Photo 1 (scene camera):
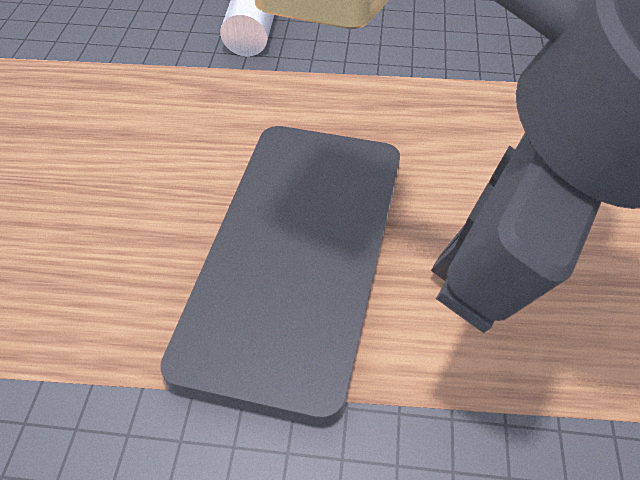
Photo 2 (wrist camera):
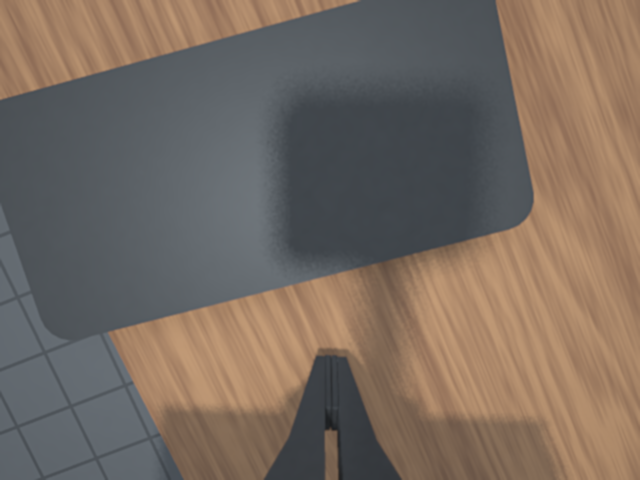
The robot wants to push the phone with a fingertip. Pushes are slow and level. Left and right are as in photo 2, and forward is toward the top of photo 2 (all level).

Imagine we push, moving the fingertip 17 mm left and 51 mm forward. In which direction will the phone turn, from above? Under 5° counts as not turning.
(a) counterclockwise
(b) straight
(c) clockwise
b
